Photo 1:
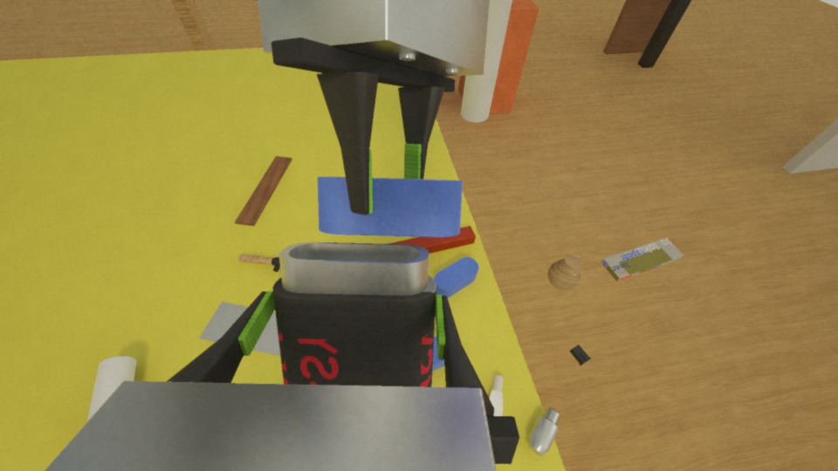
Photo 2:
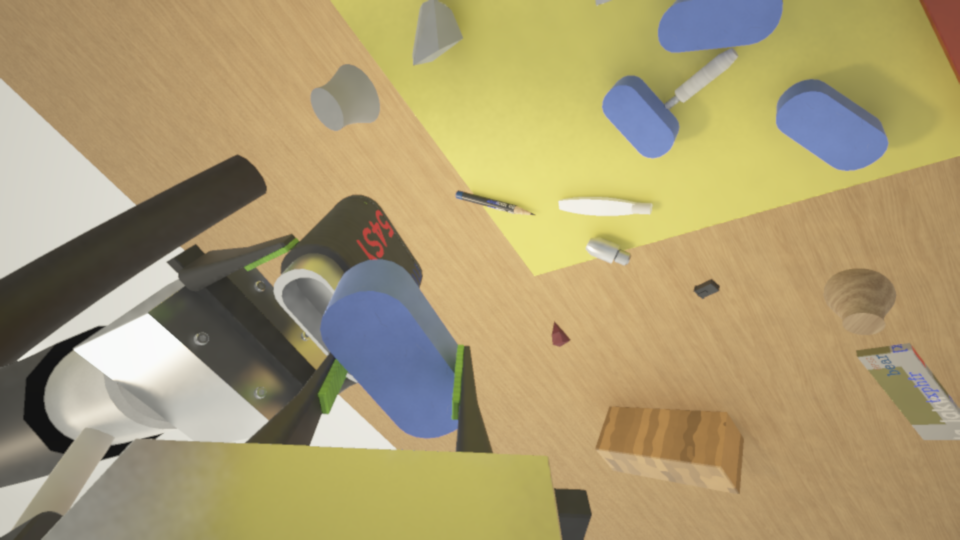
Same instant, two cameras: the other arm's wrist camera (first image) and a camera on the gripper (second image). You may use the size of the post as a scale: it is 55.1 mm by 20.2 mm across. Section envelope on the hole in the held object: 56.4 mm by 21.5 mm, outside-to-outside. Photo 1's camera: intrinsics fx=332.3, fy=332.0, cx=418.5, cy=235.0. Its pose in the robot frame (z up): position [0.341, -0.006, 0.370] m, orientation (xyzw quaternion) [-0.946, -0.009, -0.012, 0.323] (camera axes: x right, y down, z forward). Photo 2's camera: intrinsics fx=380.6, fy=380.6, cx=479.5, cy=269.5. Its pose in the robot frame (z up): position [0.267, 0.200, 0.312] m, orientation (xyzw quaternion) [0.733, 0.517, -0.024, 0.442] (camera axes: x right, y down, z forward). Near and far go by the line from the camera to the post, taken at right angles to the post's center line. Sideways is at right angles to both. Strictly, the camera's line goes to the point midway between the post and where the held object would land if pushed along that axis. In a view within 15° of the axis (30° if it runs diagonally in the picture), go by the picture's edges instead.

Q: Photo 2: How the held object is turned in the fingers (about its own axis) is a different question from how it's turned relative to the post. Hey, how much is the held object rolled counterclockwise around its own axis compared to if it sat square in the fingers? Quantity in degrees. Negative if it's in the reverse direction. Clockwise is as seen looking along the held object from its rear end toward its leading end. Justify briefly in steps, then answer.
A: Across its leading end, its midline runs from [375, 347] to [438, 315]
Square in the fingers, that would run from [368, 332] to [443, 330]
So it's rolled about 30° counterclockwise
=> 30

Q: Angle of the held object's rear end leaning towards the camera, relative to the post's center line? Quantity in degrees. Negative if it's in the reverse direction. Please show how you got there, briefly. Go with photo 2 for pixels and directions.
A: Leading end at [406, 331]
20 mm back along its center line: [403, 367]
If it were straight, that would be at [396, 370]
The difference has a component of 4.5 px closer to the camera
At about 2.44 px/mm, that's 4.5 / 2.44 = 1.8 mm
Its rear end leans asin(1.8 / 20) = 5° that way, so its leading end points farther from the camera
=> 5

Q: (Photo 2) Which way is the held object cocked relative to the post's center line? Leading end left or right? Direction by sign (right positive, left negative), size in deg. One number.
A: -4

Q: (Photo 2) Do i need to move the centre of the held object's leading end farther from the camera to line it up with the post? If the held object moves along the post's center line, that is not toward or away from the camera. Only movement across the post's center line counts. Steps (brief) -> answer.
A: Photo 2: leading end at [406, 331], post at [336, 331]
Photo 1: leading end at [390, 230], post at [355, 251]
Let g be the gap along the axis, d the offset away from photo 2's camera, and s the offset to the right in photo 2
s ≈ 23.4 mm
In photo 2 it looks -9.4 mm out along the axis: 0.66 g + 0.75 d - 0.09 s = -9.4
In photo 1 it looks 8.9 mm out along the axis: 0.94 g - 0.31 d + 0.16 s = 8.9
Solving: g = 1.8 mm, d = -11.3 mm
=> yes
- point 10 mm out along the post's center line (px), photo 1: [354, 226]
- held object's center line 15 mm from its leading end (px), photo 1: [390, 196]
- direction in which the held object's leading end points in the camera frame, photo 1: [-0.03, 0.98, 0.19]
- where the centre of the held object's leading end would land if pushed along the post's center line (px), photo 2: [407, 328]
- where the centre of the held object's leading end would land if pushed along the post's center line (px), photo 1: [390, 234]
